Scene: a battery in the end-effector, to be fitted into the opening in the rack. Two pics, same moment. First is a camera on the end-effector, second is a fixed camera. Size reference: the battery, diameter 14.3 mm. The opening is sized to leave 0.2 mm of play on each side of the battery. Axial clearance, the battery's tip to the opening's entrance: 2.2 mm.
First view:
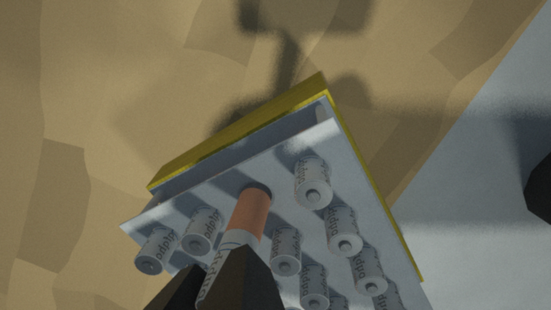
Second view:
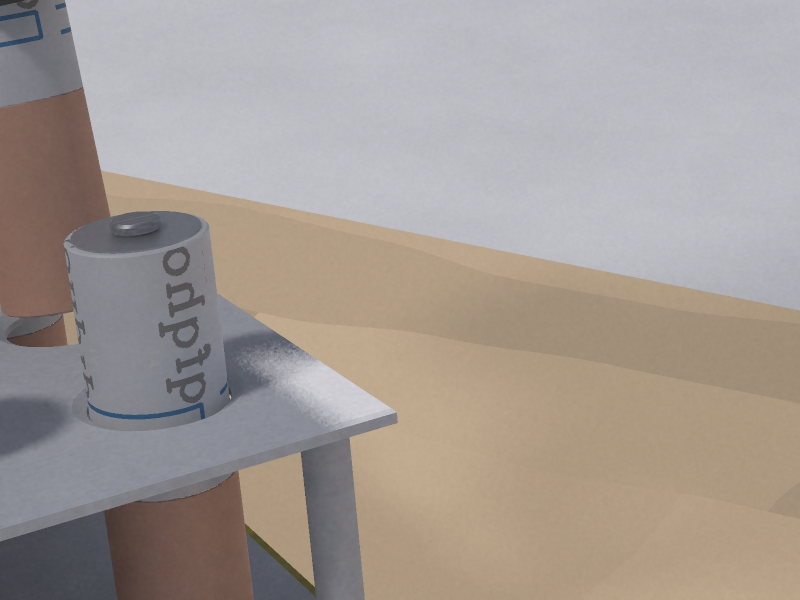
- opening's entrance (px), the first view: [256, 196]
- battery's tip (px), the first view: [255, 199]
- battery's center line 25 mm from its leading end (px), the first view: [240, 244]
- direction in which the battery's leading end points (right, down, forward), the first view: [0.17, -0.53, 0.83]
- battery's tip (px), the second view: [64, 301]
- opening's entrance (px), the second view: [68, 318]
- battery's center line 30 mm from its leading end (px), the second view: [7, 43]
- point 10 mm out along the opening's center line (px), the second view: [56, 236]
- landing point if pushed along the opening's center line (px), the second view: [67, 318]
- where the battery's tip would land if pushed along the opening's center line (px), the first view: [255, 196]
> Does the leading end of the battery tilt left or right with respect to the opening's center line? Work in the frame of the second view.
right
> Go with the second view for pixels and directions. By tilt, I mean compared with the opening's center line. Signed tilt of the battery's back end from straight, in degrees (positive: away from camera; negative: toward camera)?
+7°
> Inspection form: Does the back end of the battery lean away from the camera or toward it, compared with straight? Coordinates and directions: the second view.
The back end leans 7° away from the camera.
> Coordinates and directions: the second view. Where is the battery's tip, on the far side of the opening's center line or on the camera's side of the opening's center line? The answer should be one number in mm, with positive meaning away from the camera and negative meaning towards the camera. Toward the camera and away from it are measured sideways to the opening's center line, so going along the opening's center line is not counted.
0.1
